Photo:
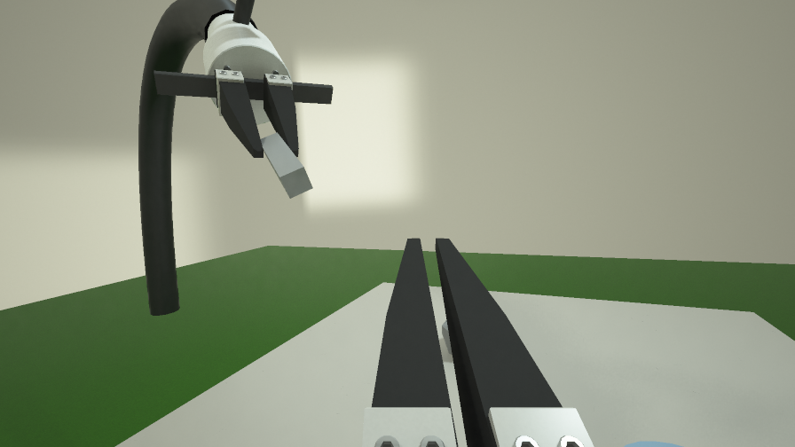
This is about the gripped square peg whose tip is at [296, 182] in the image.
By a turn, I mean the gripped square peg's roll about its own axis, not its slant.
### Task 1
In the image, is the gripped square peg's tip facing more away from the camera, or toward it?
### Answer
toward

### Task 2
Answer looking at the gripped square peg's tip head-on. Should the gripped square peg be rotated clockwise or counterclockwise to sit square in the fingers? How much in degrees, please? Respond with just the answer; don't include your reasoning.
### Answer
clockwise, 24 degrees

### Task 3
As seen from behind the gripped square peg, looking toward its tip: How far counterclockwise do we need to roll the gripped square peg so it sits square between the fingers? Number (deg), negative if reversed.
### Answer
+24
